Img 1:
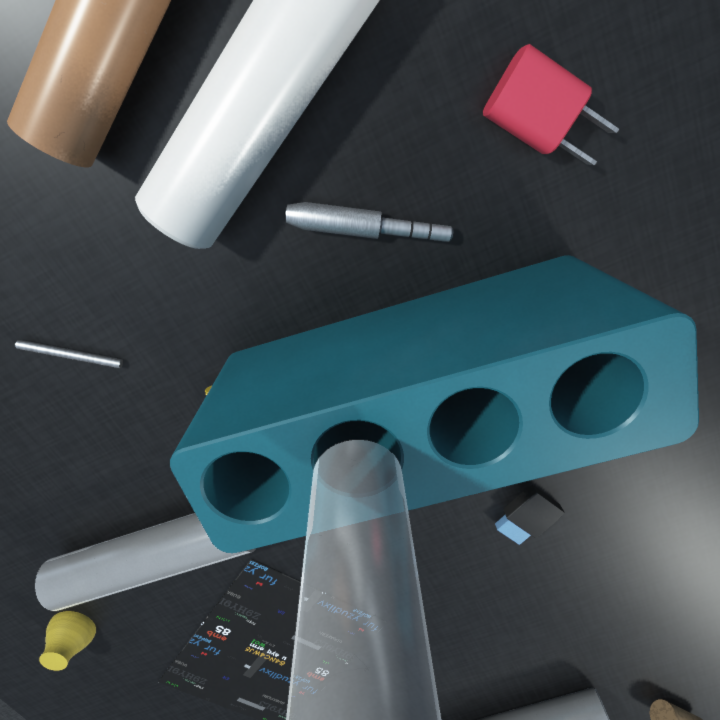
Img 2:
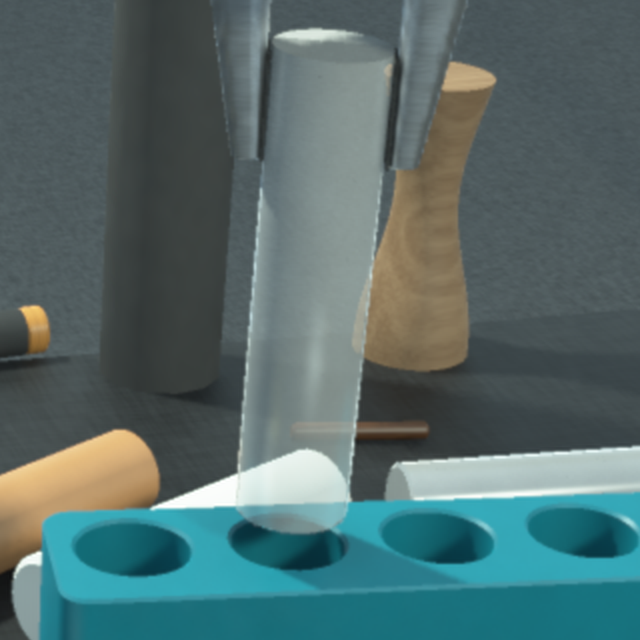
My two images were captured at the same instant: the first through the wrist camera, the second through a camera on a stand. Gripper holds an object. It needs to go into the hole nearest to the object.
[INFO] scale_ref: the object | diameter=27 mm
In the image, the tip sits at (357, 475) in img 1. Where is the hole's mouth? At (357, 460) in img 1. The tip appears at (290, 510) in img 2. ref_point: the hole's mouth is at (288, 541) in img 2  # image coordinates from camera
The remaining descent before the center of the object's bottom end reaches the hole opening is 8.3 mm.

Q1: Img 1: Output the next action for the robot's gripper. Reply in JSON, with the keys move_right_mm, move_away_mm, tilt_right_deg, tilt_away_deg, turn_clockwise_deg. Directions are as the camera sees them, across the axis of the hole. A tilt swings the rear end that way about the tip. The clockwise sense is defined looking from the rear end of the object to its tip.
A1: {"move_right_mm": 0.1, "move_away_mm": 0.1, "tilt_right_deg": 0, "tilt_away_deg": 0, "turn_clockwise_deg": 0}
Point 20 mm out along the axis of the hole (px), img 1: (358, 501)
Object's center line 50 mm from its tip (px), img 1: (361, 621)
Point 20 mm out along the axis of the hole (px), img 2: (294, 467)
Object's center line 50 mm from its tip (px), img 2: (308, 318)
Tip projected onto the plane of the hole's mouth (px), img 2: (287, 540)
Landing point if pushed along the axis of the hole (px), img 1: (357, 459)
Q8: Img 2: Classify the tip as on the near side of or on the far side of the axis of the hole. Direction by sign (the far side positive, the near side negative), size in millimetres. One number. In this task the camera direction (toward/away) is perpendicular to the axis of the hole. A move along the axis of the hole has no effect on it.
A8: 0.1
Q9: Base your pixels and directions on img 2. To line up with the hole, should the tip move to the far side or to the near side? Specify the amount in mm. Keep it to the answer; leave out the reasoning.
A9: Near side, 0.1 mm
